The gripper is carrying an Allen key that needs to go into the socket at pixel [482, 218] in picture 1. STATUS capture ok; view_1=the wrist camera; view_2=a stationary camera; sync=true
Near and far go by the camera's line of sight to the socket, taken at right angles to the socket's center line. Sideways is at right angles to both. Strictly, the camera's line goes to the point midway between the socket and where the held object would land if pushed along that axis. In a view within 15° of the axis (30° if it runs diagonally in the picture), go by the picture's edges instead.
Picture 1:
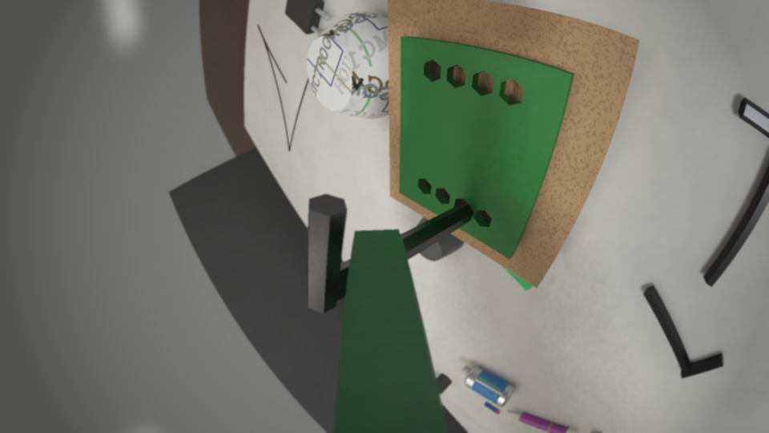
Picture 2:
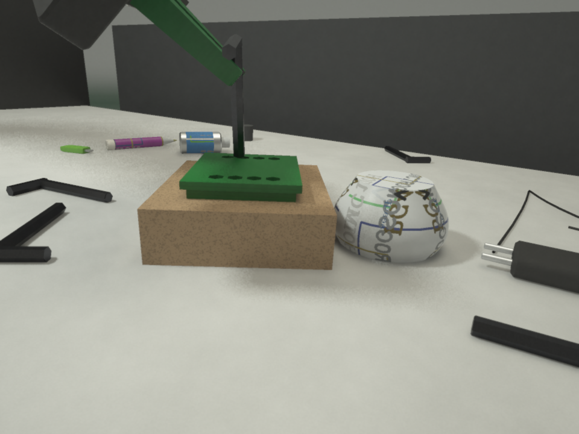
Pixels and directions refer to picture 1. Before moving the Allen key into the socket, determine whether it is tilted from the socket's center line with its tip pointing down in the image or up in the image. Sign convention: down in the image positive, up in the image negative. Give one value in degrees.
5

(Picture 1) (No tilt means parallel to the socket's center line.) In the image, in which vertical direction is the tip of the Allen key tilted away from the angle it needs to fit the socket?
Down

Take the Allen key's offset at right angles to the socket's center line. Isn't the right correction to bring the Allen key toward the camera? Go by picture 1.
Yes

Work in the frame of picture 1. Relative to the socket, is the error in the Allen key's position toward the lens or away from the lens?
Away from the lens

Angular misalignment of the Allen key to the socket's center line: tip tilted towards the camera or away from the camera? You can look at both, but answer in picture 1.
Away

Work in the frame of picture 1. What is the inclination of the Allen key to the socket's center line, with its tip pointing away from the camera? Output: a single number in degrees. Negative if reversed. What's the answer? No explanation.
13

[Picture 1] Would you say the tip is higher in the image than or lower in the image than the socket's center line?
Higher

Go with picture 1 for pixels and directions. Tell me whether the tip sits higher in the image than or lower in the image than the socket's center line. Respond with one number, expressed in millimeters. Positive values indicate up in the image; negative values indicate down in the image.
7.8
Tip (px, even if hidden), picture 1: [466, 211]
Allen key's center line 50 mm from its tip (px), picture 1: [398, 249]
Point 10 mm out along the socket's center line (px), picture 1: [471, 229]
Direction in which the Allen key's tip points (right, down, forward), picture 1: [0.69, -0.28, 0.66]
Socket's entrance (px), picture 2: [227, 156]
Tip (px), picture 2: [239, 155]
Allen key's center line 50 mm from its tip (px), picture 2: [236, 92]
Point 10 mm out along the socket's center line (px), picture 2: [227, 144]
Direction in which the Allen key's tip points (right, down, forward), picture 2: [-0.04, 0.83, 0.56]
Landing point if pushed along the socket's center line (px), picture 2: [239, 157]
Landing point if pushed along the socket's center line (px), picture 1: [467, 210]

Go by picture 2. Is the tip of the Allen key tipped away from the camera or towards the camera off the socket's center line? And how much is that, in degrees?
Away, 14°

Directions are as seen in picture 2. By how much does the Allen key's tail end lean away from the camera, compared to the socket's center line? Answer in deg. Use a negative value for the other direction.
-14
